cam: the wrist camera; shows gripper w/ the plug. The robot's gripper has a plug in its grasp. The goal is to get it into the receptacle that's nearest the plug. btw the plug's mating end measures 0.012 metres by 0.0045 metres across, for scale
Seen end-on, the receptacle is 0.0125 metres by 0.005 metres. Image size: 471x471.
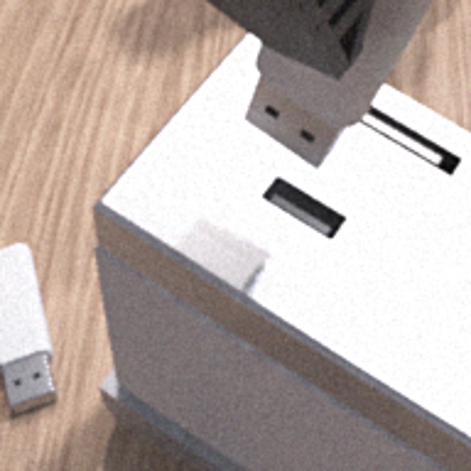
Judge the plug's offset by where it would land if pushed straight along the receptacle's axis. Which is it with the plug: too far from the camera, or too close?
Too far from the camera, 1.0 mm.
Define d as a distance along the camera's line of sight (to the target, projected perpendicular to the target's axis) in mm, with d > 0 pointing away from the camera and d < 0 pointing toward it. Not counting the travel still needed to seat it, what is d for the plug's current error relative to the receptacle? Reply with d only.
1.0
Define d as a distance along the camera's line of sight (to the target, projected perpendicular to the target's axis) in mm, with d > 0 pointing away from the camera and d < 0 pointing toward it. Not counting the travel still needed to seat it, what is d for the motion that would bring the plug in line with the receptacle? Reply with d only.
-1.0
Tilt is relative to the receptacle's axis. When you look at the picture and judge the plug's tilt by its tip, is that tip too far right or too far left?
The tip is too far left.
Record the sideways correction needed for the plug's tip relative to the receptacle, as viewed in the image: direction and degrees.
Right, 7°
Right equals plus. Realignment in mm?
4.3 mm
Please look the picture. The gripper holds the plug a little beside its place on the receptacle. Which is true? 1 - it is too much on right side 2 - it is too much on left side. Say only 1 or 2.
2
